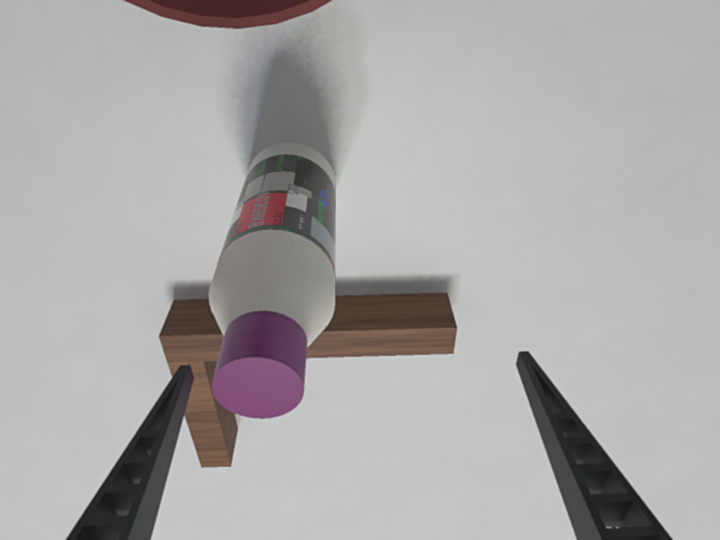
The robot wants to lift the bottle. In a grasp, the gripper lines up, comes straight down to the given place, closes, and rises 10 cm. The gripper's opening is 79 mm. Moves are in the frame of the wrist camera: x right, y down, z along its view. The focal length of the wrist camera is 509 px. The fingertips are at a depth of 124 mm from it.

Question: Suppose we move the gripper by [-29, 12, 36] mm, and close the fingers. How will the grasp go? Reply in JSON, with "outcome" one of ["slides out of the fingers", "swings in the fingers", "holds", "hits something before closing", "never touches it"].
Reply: {"outcome": "holds"}

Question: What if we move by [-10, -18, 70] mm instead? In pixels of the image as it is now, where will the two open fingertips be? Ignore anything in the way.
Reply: [227, 286] and [434, 278]

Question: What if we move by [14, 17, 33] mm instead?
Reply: [274, 404] and [531, 393]

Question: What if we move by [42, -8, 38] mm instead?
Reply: [363, 322] and [610, 312]

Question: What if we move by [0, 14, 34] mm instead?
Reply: [228, 395] and [483, 385]
